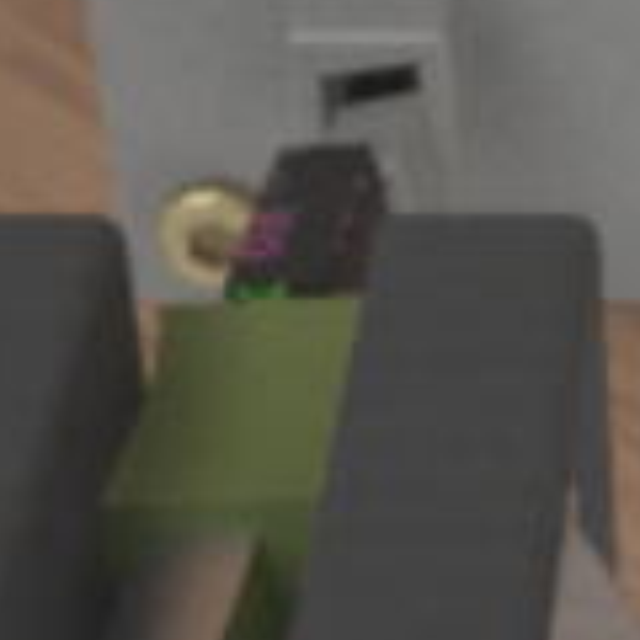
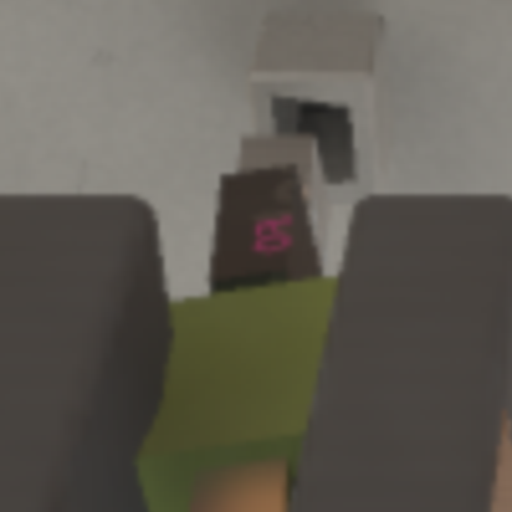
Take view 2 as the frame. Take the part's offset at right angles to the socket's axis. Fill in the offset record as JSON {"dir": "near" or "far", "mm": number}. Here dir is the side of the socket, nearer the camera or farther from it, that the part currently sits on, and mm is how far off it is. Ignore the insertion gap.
{"dir": "far", "mm": 1}
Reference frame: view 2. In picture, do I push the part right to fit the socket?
Yes
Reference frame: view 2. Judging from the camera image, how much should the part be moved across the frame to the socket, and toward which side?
1 mm toward the right
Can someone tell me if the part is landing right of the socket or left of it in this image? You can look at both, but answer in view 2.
It's landing left of it.
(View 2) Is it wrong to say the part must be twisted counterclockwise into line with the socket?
Yes
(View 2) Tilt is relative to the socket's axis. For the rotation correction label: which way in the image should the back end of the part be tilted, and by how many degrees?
Left, 5°
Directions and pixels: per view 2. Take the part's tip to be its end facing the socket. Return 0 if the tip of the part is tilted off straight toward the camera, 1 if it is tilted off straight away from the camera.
1
